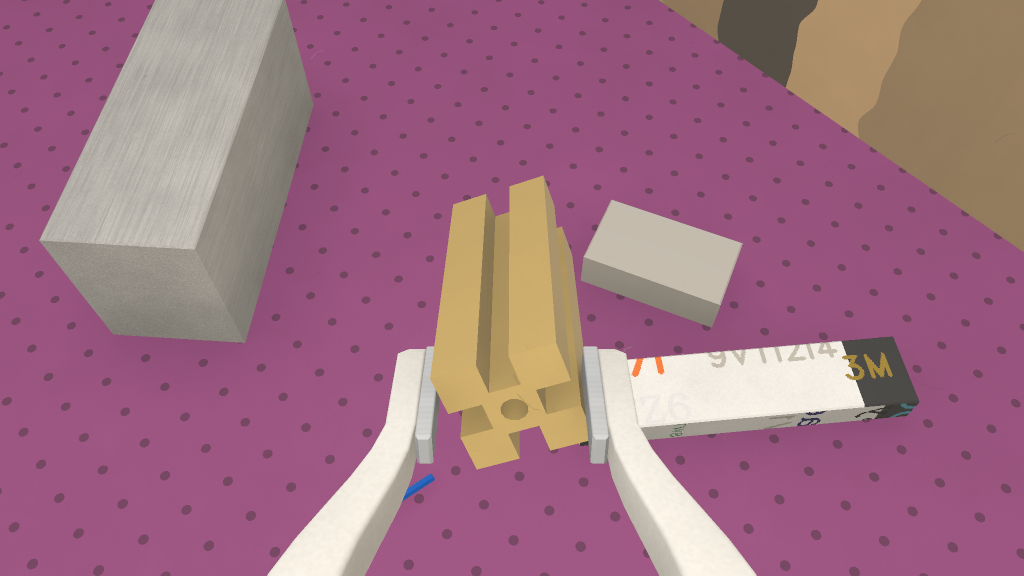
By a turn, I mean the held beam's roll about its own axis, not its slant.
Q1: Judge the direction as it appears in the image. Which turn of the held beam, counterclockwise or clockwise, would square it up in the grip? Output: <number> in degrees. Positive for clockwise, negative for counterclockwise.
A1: 19

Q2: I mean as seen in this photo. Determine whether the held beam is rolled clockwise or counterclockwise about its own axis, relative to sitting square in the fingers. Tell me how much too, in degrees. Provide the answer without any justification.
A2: 19 degrees counterclockwise

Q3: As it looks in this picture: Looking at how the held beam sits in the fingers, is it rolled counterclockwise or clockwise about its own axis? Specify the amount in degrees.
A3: 19 degrees counterclockwise
